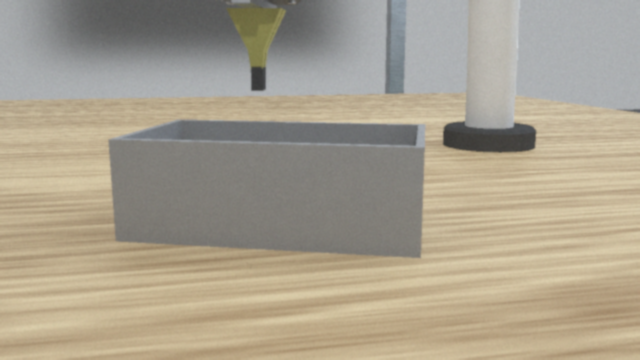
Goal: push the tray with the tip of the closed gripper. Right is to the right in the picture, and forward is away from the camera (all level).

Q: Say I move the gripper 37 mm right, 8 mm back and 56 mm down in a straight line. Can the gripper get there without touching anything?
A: Yes
